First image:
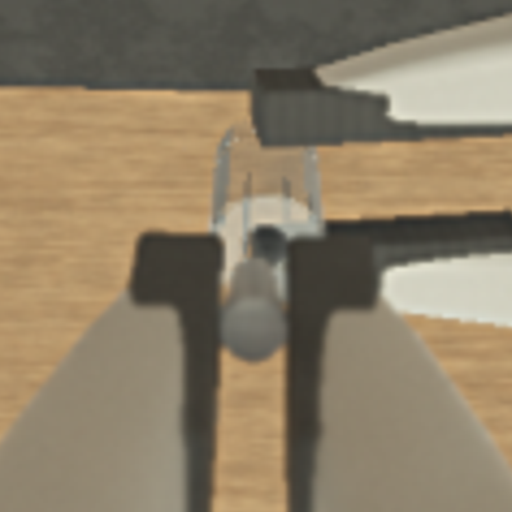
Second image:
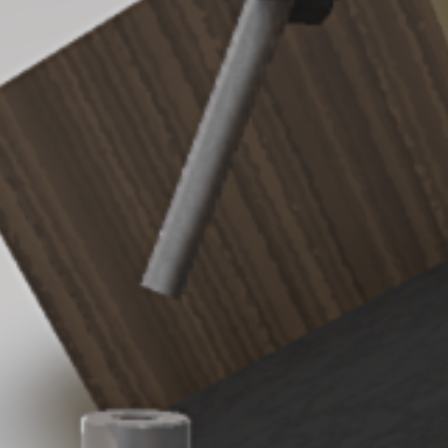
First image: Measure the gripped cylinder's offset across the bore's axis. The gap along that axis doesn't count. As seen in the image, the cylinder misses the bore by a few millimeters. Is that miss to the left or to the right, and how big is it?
To the left, 1.4 mm

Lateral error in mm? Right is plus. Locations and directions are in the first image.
-1.4 mm

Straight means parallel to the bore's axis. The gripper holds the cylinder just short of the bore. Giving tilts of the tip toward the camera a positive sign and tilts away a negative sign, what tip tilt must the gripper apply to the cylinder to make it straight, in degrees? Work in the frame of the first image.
+20°

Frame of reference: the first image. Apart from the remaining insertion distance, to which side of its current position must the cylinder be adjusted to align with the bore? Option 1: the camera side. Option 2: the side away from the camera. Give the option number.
2

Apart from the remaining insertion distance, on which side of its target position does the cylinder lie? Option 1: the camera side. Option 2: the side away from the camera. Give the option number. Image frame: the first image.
1

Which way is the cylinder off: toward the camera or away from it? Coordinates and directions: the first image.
Toward the camera, 3.0 mm.
